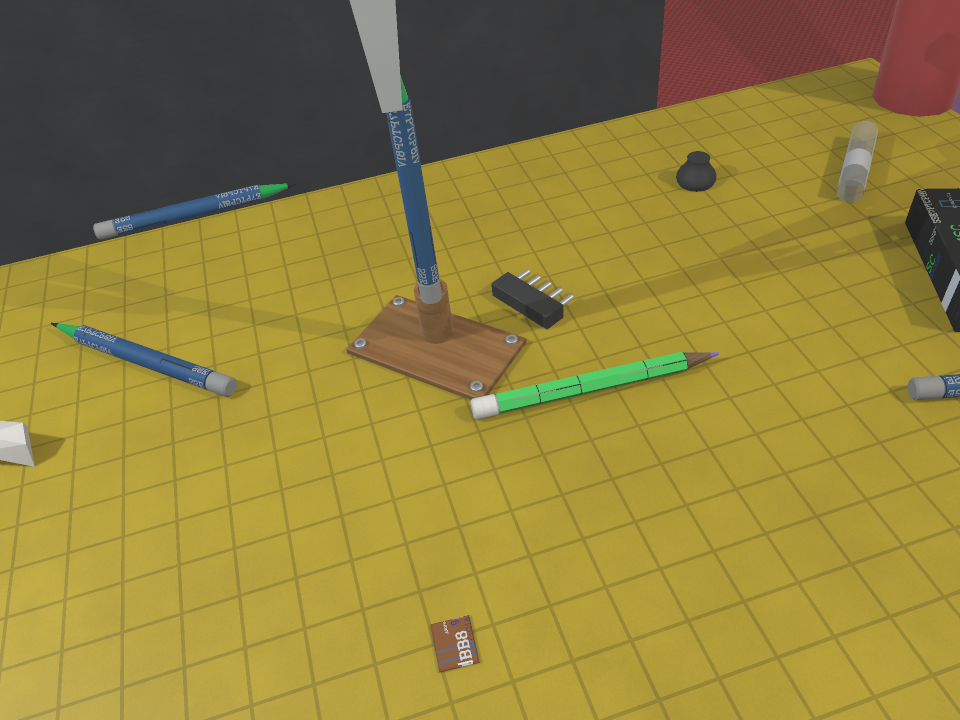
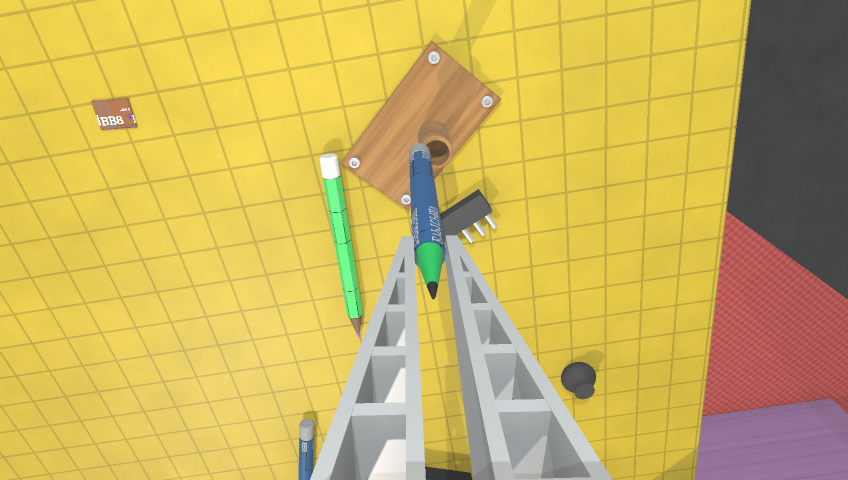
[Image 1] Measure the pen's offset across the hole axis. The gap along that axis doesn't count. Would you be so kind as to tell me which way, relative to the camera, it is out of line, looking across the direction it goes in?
Toward the camera
